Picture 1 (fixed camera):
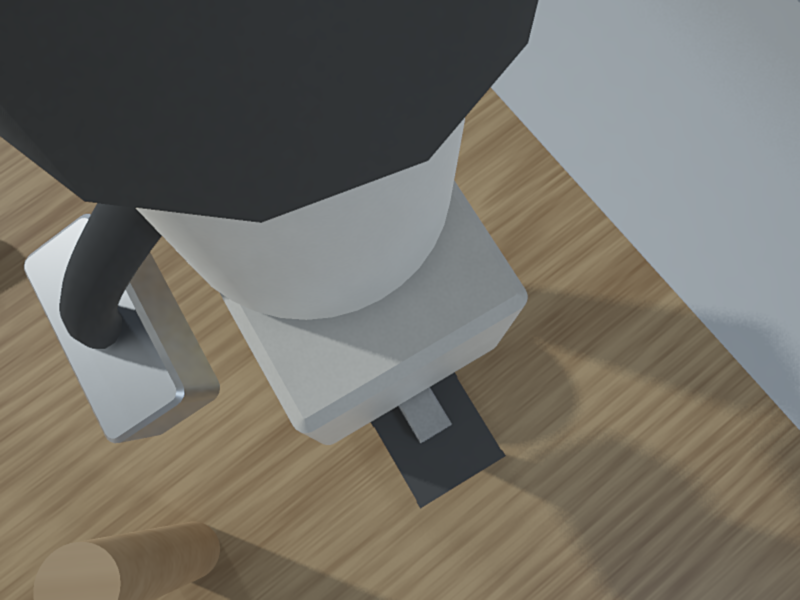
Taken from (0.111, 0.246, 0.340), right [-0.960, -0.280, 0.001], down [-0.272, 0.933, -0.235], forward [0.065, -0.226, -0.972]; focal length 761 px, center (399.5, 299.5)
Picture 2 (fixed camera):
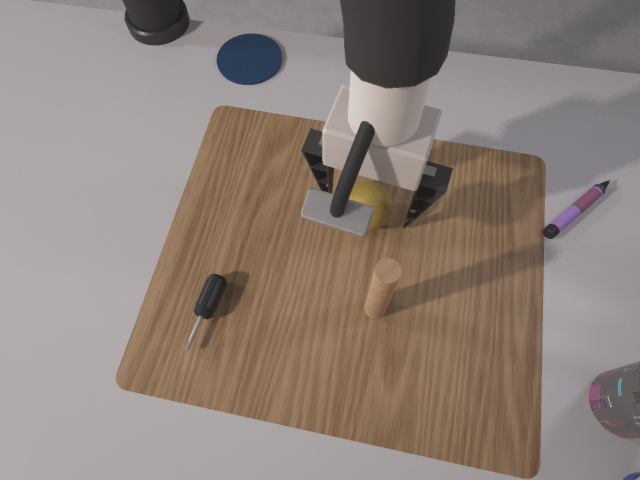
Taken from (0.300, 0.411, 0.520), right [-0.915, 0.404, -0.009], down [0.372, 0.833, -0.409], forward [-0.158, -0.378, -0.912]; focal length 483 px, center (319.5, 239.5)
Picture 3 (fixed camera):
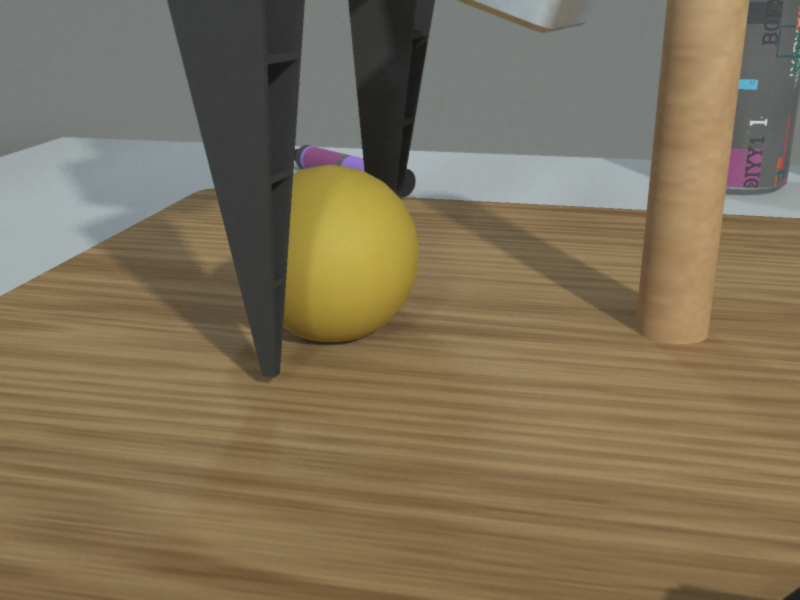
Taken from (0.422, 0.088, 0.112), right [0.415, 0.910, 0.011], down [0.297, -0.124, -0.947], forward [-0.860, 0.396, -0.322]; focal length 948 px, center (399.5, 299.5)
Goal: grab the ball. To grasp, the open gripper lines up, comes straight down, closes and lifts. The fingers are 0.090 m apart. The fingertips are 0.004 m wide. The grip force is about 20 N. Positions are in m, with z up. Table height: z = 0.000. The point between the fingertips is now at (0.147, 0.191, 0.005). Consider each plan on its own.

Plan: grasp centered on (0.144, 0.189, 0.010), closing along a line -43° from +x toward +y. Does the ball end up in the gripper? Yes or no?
Yes

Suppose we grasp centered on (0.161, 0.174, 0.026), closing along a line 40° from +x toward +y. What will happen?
It slips out as the fingers close.

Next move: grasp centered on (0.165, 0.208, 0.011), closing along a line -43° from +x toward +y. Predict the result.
A finger catches its edge, and pushes it aside.

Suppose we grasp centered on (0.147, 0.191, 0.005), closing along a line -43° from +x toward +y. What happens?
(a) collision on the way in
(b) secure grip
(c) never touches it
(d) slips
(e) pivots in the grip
b

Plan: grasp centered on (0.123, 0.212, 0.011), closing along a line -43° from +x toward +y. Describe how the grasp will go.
A finger hits the ball on the way in.

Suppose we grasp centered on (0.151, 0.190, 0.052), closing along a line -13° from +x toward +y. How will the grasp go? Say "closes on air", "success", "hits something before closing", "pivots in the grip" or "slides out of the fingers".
slides out of the fingers

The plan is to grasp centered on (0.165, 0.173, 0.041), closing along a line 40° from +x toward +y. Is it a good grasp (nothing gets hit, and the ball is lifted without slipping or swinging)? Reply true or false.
false

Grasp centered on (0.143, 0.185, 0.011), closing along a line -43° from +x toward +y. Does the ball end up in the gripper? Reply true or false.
true

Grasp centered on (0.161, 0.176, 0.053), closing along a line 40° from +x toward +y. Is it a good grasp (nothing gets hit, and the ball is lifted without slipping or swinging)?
No

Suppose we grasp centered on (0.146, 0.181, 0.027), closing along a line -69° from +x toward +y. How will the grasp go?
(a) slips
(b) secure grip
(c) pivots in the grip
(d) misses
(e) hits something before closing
b
